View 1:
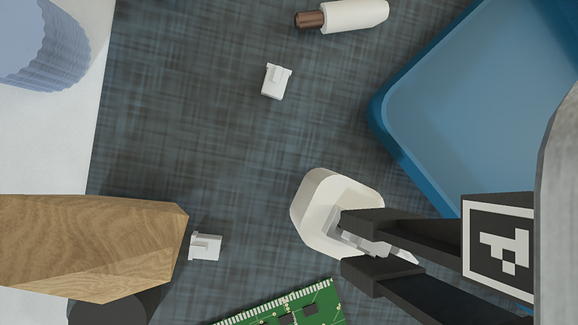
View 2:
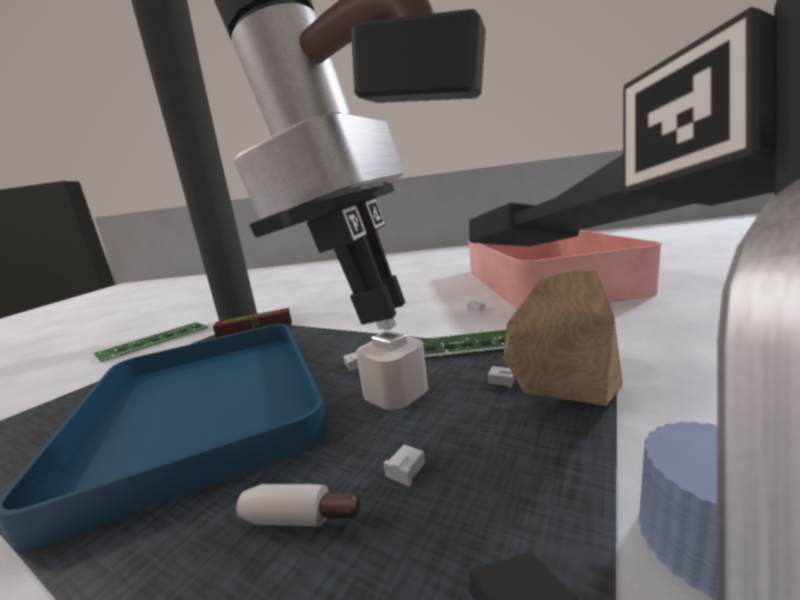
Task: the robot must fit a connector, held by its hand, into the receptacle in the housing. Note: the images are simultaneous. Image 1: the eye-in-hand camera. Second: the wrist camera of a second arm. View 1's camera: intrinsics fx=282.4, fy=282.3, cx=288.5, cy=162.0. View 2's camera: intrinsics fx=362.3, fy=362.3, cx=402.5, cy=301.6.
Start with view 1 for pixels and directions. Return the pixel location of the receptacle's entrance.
[349, 229]

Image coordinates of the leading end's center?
[354, 234]

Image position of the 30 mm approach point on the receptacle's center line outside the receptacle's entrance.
[383, 259]

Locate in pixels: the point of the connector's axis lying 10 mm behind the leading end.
[369, 240]

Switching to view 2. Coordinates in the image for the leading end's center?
[387, 327]

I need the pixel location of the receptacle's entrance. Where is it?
[388, 335]

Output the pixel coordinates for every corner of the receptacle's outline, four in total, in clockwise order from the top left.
[377, 336], [386, 332], [399, 335], [391, 339]

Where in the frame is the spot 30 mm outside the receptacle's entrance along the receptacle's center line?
[382, 287]

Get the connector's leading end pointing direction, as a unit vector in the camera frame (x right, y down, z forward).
[0.33, 0.90, 0.27]

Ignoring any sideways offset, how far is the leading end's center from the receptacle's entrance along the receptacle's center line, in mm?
5 mm

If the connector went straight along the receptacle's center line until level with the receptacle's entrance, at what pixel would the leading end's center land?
[388, 335]

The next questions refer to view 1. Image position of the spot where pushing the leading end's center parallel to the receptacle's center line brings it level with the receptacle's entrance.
[349, 230]

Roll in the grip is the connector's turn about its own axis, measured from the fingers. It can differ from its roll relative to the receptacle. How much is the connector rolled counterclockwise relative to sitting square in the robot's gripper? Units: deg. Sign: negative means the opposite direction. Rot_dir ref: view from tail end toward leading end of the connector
-27

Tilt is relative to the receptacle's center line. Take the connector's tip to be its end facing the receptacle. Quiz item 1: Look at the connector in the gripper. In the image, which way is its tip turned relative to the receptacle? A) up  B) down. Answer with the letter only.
B

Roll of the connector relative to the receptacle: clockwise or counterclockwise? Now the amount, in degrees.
clockwise, 3 degrees

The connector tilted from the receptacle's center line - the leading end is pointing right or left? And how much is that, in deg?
left, 12 degrees

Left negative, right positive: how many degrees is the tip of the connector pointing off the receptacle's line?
-12°
